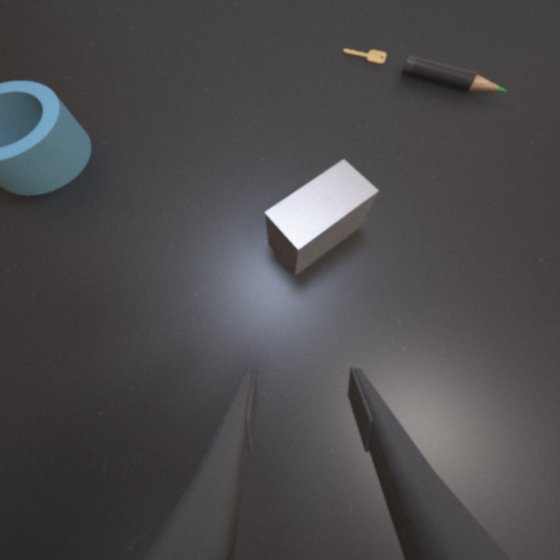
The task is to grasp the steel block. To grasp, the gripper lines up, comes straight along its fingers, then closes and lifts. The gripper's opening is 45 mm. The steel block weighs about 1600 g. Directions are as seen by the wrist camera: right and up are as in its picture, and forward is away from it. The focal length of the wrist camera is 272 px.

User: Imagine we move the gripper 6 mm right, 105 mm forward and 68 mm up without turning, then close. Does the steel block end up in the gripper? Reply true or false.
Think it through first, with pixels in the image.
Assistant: Open fingertips: (273, 259) and (325, 258)
Their height above the table: 25 mm
Way in: clear.
The fingers overlap it by 19 mm from their tips.
They meet a corner or a slope.
That's too steep for friction to hold.
Answer: false
